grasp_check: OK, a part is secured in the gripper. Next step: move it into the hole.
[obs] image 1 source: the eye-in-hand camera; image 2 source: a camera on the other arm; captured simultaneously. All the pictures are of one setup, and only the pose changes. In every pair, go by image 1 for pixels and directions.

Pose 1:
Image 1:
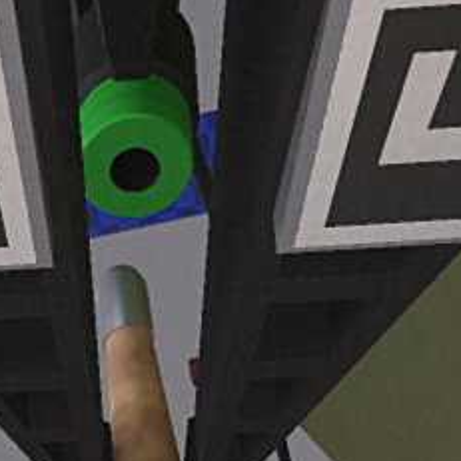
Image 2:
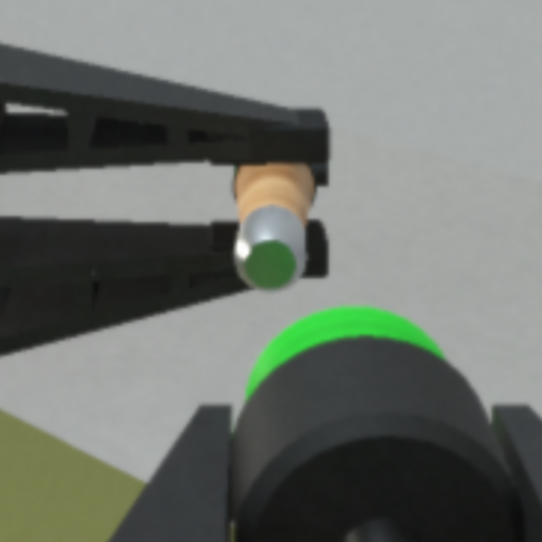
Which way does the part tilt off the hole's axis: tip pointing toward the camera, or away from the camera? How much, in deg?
4° toward
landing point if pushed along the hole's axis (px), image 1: (115, 138)

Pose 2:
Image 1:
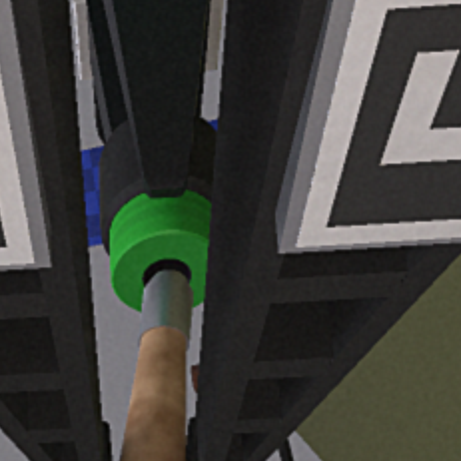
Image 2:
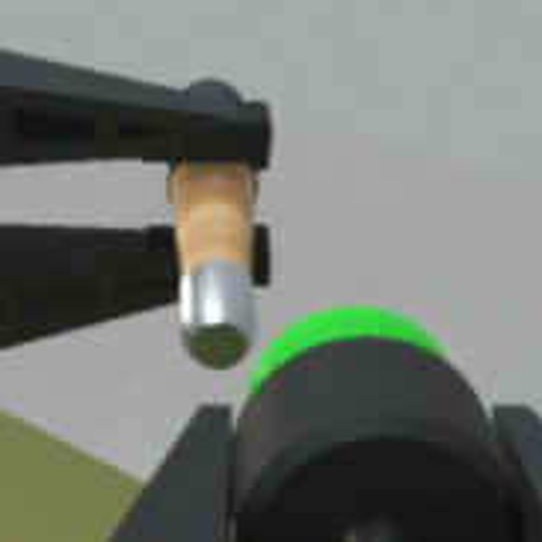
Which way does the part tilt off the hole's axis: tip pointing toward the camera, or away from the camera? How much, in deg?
1° away
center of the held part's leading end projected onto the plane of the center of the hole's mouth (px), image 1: (166, 221)

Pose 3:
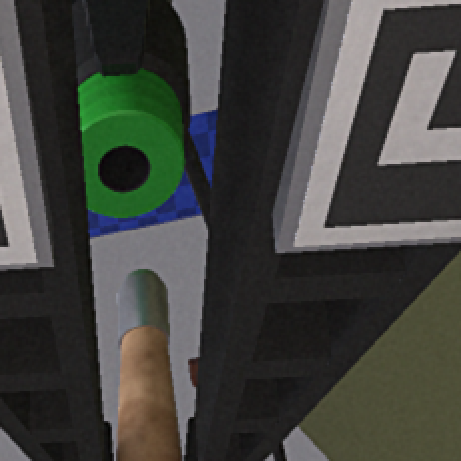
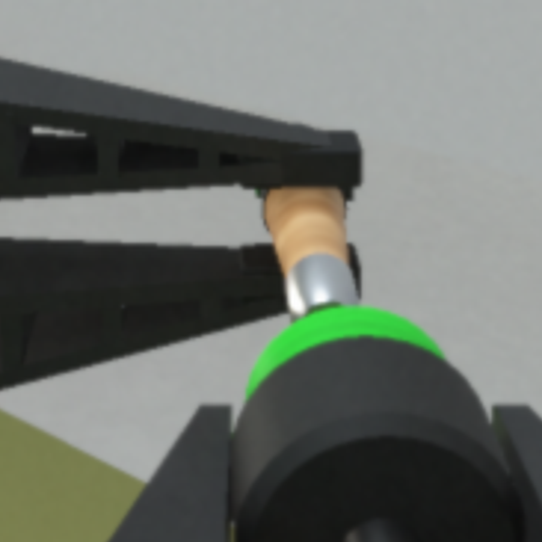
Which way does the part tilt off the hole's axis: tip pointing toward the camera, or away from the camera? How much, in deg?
0°
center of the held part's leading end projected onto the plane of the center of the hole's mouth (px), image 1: (137, 167)

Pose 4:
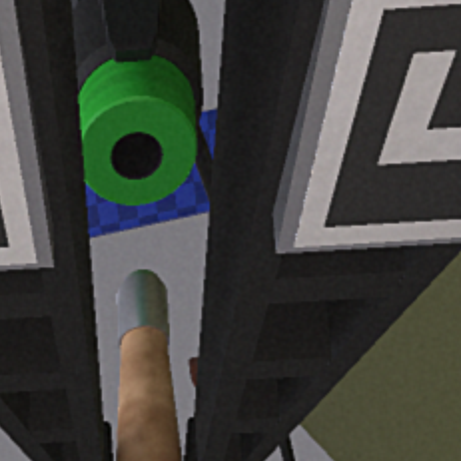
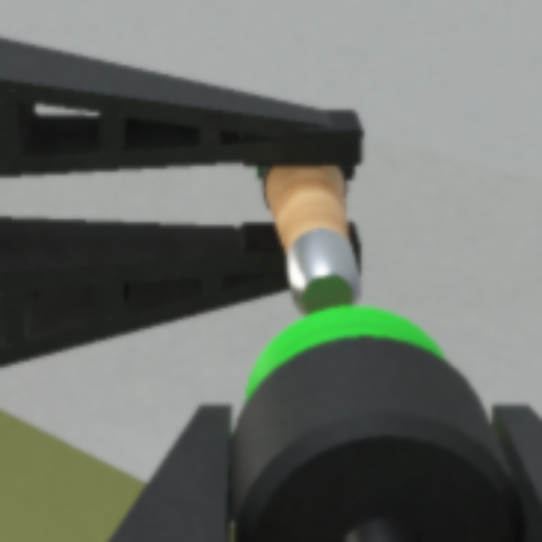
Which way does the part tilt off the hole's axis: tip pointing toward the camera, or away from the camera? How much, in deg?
0°
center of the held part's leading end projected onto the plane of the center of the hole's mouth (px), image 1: (136, 156)
